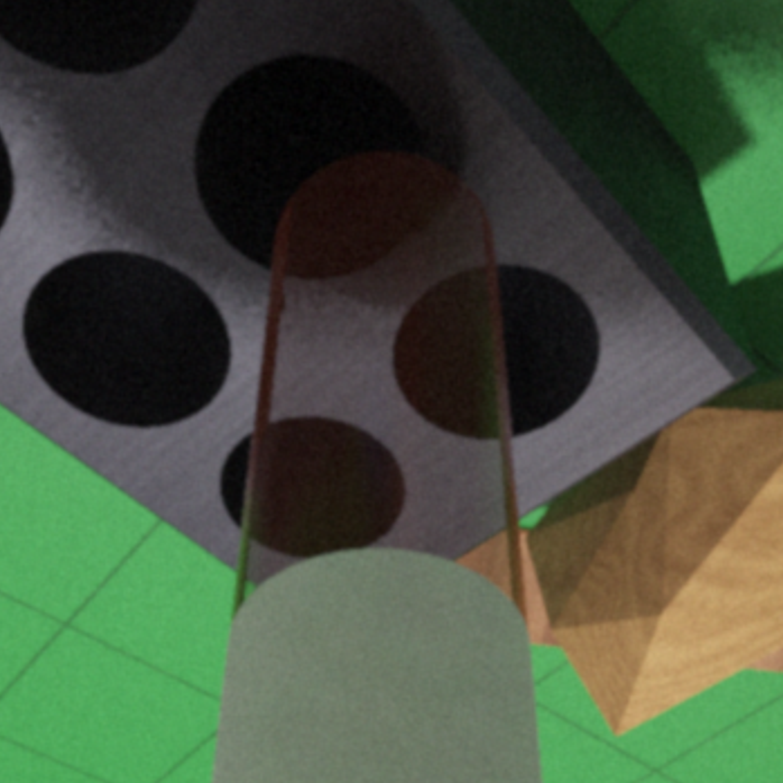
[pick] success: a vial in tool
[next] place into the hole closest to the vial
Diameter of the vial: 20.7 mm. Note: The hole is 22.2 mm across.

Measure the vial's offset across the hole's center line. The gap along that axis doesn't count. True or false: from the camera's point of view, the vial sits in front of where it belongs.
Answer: False

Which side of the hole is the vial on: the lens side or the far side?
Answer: the far side

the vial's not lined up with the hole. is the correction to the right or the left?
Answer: to the left
